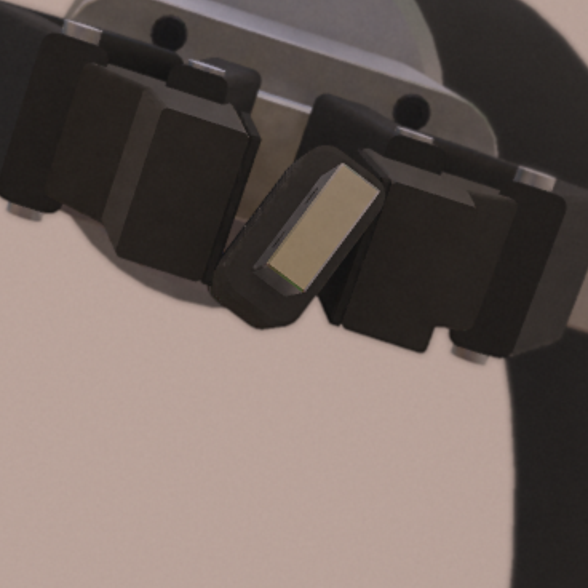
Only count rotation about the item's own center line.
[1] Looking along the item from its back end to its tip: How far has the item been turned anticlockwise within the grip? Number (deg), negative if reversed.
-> 19

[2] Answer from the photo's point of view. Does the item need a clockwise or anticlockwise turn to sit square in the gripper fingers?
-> Anticlockwise

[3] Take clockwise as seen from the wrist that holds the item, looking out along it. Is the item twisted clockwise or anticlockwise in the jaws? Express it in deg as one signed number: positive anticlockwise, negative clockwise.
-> 19
